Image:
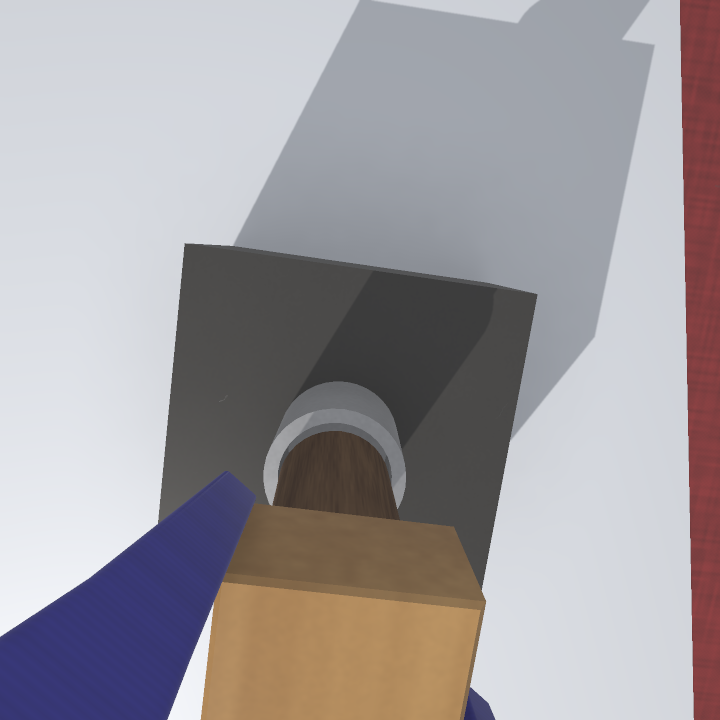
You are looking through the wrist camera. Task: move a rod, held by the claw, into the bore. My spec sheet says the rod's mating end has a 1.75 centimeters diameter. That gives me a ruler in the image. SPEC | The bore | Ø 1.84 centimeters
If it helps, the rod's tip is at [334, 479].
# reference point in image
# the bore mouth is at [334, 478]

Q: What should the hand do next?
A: Tilt the rod's tail end 2° left, pivoting on its tip. Then slide it straight in.
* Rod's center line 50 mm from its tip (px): [335, 695]
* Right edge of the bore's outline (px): [391, 483]
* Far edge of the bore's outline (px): [329, 531]
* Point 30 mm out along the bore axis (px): [326, 569]
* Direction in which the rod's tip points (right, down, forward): [-0.04, -0.17, 0.98]
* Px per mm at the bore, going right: 6.2
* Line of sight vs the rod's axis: 21°
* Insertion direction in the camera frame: [-0.01, -0.17, 0.99]
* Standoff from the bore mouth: 0.4 mm
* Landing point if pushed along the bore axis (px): [334, 478]
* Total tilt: 2°
